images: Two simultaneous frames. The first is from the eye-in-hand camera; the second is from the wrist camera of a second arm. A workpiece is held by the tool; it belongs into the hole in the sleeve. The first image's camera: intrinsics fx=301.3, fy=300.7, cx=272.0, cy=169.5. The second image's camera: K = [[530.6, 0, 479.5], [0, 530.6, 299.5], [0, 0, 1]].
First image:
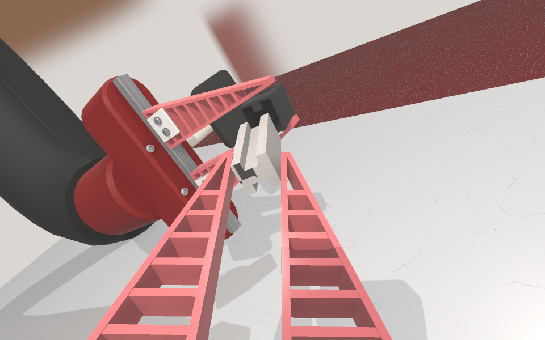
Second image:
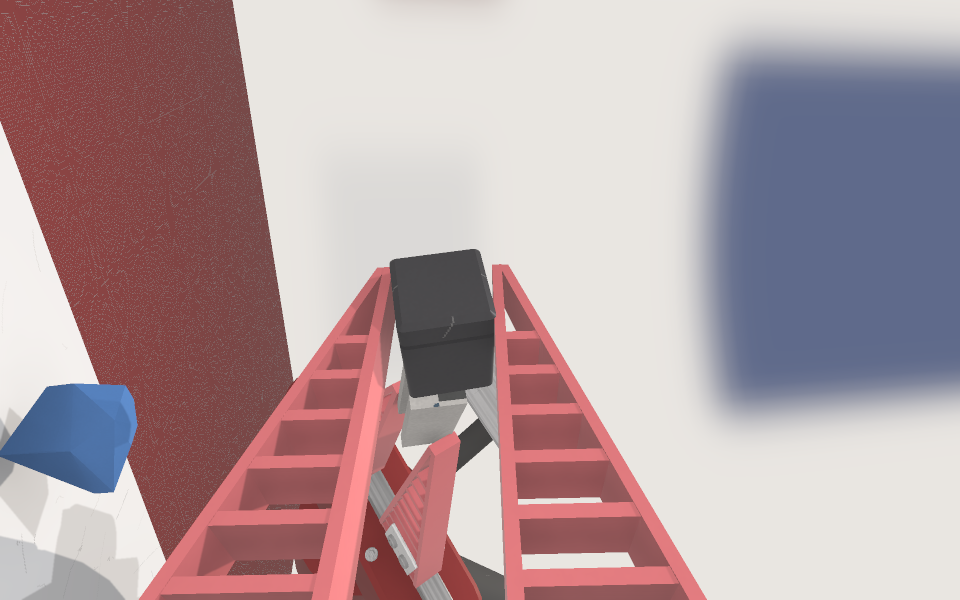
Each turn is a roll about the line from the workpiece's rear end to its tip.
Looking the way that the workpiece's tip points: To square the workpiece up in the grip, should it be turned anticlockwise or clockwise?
Clockwise
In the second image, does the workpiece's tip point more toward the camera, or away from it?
Toward
